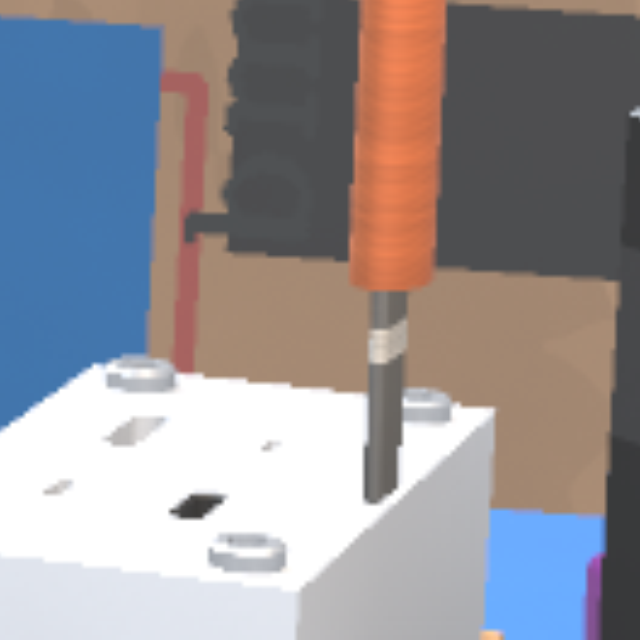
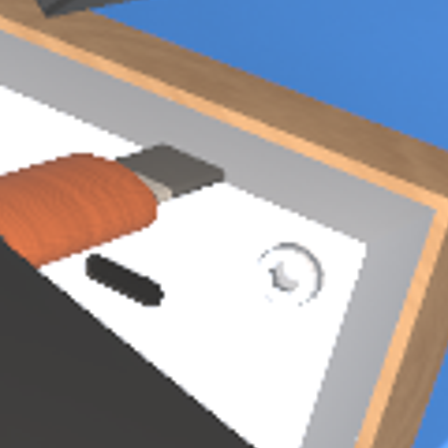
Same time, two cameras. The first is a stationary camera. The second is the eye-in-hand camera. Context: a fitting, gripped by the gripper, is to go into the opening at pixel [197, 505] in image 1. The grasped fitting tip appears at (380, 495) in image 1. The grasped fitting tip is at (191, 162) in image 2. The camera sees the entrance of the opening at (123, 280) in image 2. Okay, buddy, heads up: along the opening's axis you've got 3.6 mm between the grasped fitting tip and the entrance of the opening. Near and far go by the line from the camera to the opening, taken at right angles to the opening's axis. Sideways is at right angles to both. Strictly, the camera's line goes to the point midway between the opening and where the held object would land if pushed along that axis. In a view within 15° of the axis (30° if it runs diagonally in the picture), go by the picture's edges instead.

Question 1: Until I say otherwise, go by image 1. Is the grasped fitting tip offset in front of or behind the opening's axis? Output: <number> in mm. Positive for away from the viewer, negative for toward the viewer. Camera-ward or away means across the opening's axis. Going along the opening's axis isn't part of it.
-8.2
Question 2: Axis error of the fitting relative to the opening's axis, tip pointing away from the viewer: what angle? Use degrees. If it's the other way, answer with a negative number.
-2
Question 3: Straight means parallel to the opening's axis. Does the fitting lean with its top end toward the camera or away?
away
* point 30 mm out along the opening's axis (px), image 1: (218, 121)
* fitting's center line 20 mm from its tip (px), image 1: (393, 233)
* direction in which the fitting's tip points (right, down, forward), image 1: [-0.05, 1.00, 0.05]
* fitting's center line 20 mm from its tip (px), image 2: (84, 198)
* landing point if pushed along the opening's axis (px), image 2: (208, 156)
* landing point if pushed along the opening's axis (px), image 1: (378, 541)
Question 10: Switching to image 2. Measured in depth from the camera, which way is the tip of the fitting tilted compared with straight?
Toward the camera
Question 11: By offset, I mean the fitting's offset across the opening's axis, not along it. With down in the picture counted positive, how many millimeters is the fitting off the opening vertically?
-7.9 mm
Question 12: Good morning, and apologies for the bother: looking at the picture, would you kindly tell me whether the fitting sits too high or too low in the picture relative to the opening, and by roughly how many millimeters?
Too high, by 7.9 mm
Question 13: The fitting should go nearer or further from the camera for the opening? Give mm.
Further, 14.1 mm.
